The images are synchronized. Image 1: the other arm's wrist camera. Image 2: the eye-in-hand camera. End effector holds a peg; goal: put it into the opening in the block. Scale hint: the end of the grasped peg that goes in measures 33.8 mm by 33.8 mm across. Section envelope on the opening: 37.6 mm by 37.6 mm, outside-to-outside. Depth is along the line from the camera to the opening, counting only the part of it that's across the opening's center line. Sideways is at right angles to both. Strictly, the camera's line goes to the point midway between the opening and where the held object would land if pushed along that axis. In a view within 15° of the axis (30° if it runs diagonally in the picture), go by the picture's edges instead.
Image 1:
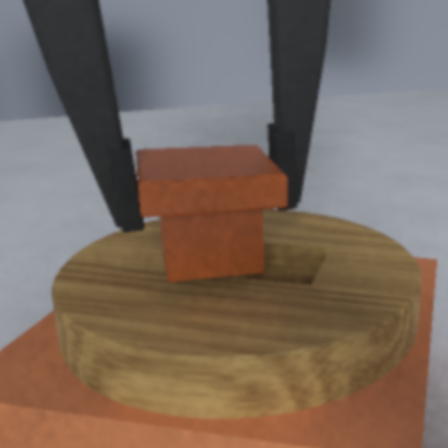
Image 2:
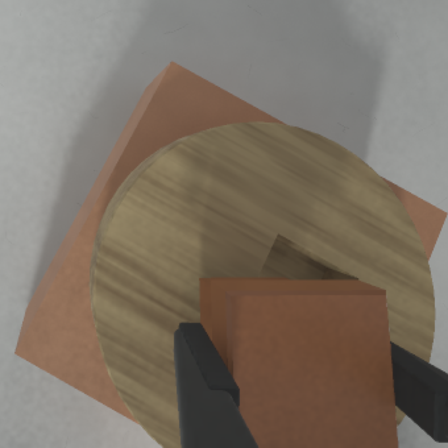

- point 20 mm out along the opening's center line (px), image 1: [275, 214]
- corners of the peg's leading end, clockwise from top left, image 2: [199, 277], [284, 277], [289, 370], [201, 372]
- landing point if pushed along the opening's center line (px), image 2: [235, 317]
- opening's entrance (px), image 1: [275, 261]
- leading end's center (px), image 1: [210, 259]
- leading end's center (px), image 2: [244, 323]
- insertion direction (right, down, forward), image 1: [-0.03, 0.93, 0.36]
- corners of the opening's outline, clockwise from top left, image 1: [245, 240], [330, 248], [311, 285], [214, 275]
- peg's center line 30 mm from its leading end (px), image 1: [207, 182]
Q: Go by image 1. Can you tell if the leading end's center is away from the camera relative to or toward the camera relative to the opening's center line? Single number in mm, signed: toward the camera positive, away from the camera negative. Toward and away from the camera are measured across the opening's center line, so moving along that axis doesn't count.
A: 11.2
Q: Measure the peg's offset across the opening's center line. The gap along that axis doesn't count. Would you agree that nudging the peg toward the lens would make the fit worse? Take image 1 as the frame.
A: Yes
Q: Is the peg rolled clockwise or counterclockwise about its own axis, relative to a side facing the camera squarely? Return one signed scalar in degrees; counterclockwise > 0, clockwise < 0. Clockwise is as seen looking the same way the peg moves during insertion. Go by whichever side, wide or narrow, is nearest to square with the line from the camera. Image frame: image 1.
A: 6
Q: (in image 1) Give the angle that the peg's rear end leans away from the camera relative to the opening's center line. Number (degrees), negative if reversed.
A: 0
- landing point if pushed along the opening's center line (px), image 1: [211, 274]
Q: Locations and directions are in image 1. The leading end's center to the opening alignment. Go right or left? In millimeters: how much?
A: right, 25.1 mm
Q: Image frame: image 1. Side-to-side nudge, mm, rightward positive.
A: 25.1 mm
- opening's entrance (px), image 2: [299, 298]
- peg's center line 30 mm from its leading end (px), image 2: [295, 365]
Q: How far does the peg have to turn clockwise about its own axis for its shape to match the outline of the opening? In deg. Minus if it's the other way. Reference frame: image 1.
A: 28
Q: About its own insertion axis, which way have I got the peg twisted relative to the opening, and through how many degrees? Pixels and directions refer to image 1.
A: Counterclockwise, through 28 degrees.
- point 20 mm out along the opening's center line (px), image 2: [337, 318]
